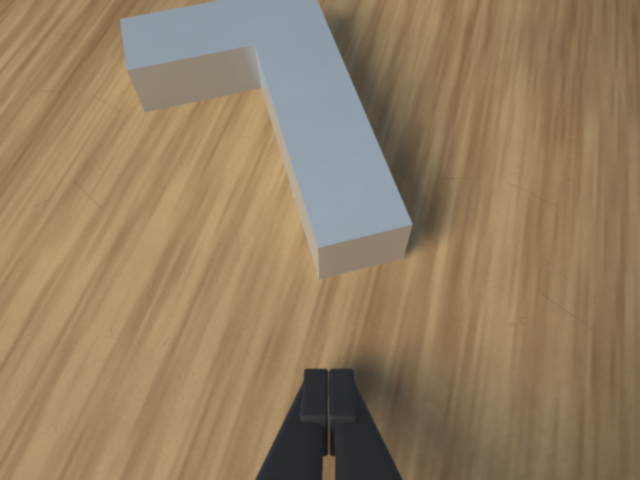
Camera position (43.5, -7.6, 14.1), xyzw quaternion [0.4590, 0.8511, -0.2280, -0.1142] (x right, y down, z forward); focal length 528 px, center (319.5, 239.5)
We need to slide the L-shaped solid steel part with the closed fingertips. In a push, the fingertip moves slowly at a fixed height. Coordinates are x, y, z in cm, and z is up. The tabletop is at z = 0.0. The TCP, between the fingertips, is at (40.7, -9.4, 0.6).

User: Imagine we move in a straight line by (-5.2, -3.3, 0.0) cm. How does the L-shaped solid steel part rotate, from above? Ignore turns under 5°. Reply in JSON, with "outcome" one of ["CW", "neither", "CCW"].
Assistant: {"outcome": "CCW"}

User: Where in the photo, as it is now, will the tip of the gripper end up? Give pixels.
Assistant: (331, 185)

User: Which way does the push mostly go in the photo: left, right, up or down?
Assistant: up

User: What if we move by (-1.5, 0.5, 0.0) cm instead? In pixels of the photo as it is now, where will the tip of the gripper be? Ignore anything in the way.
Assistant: (377, 348)

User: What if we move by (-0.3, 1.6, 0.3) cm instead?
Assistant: (392, 411)

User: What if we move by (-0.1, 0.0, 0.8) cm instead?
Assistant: (332, 372)
